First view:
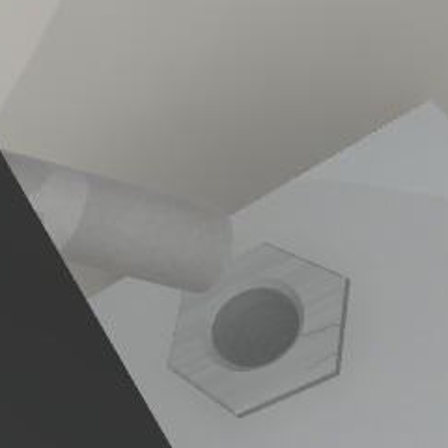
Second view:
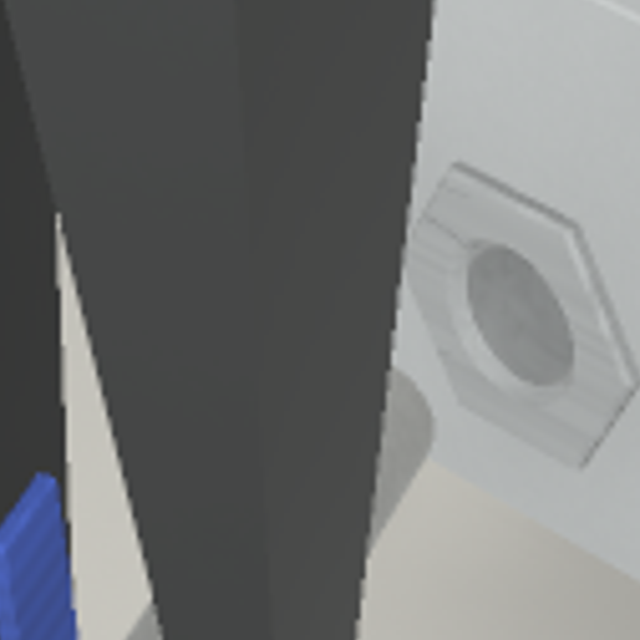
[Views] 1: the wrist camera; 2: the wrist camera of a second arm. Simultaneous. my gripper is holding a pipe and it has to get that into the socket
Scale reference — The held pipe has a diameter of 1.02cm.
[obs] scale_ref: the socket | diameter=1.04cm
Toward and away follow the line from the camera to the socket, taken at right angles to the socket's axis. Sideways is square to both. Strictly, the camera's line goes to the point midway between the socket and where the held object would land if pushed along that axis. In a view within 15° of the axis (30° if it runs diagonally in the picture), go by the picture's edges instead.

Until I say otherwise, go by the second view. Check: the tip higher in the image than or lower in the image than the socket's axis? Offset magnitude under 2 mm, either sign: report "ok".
ok

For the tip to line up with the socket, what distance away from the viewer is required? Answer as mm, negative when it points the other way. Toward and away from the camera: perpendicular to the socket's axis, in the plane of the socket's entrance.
-3

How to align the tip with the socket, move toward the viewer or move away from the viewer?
Toward

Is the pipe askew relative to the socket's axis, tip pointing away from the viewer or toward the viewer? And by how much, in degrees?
Away, 19°

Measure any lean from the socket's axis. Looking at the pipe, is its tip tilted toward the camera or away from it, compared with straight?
away

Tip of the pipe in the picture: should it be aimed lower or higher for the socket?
lower

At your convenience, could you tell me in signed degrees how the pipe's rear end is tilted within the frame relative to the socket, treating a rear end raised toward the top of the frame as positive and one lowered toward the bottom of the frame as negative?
-18°
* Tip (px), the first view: (202, 249)
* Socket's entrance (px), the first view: (249, 322)
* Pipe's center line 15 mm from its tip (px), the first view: (80, 217)
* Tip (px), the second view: (363, 414)
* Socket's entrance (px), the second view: (509, 323)
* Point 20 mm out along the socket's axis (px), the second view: (292, 451)
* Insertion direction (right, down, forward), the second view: [0.70, -0.49, 0.52]
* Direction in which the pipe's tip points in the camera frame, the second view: [0.32, -0.65, 0.69]
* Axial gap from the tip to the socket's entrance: 12 mm
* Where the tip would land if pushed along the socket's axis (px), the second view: (489, 340)
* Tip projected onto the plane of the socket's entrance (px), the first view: (258, 299)
